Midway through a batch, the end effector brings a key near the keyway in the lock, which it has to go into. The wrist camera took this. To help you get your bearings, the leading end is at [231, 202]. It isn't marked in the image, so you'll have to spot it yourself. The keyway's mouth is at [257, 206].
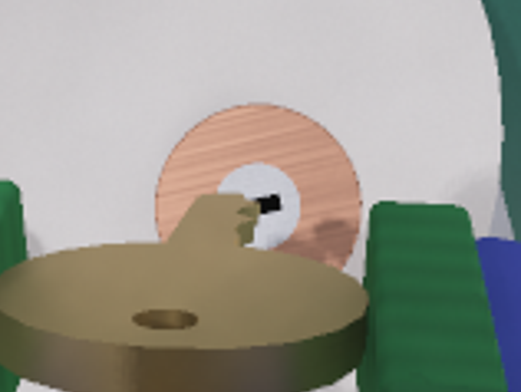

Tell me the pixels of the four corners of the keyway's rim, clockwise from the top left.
[232, 203], [278, 193], [282, 209], [235, 220]
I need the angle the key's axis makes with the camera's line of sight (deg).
12
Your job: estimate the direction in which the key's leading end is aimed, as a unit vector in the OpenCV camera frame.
[0.06, -0.08, 0.99]
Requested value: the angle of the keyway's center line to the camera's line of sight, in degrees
4
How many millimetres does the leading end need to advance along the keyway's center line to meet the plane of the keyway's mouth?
Unclear from nearly end-on: probably 26 to 41 mm. A side view would help.
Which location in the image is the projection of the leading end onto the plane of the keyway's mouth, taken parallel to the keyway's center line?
[257, 206]
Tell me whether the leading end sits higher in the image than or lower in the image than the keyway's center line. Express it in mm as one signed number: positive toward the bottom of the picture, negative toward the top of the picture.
0.0
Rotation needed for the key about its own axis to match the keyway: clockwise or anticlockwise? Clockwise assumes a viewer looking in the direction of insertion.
anticlockwise
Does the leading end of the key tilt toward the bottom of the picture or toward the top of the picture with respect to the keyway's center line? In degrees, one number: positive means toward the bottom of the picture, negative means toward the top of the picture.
-12
